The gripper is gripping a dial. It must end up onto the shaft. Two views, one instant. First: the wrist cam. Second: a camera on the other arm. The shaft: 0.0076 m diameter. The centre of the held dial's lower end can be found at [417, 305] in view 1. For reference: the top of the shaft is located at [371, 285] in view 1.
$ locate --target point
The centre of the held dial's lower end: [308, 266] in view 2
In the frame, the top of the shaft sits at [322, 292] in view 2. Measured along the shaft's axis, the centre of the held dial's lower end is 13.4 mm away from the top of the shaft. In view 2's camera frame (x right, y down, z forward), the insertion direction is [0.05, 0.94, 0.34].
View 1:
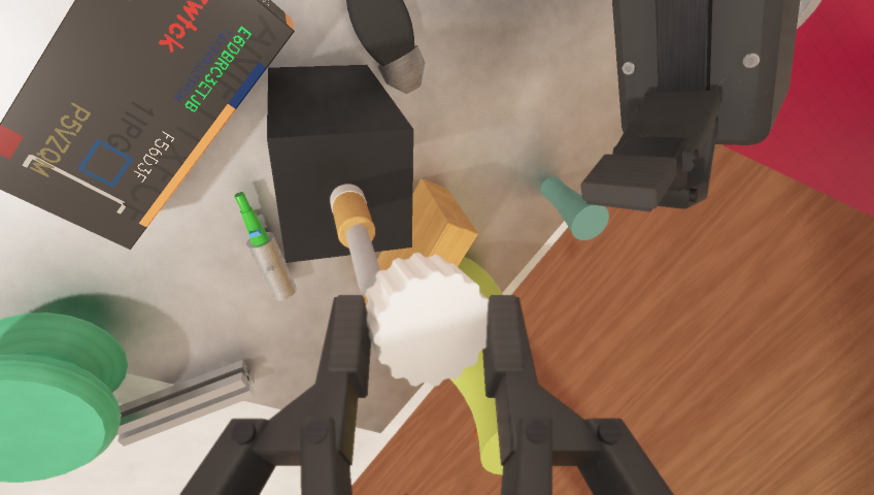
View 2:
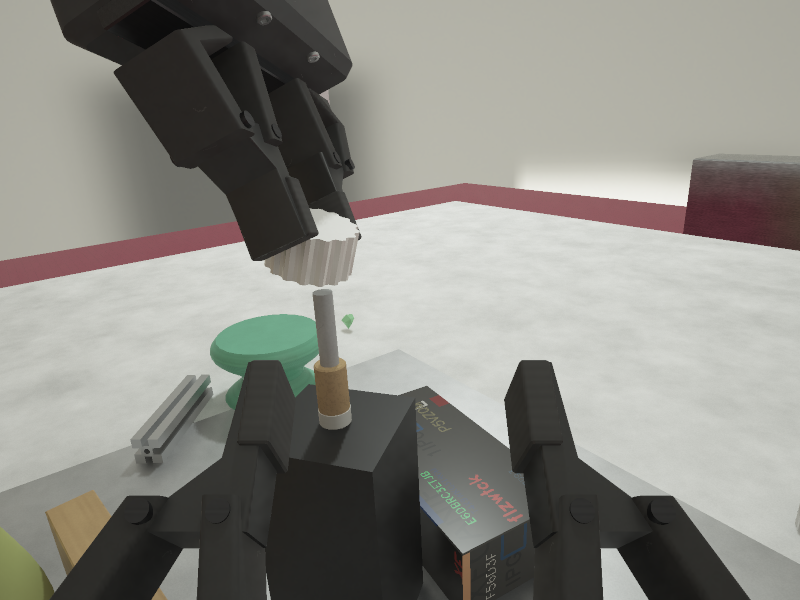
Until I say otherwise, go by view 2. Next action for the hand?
Tilt the dial's tail end 13 degrees left and 10 degrees away from the camera, pivoting on its leading end. Move the dial 0.0040 m right and 0.0098 m away from the camera. Then guide it straight on.
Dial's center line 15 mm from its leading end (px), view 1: [433, 328]
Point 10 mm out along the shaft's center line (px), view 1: [377, 306]
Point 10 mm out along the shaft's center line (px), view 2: [319, 266]
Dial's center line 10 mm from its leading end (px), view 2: [312, 240]
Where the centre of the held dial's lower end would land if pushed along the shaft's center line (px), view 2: [312, 301]
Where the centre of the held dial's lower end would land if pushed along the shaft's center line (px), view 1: [406, 277]

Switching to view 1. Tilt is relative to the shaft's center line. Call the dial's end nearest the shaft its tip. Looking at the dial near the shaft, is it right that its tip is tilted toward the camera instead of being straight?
No

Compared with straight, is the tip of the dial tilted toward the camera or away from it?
The tip is tilted 15° away from the camera.
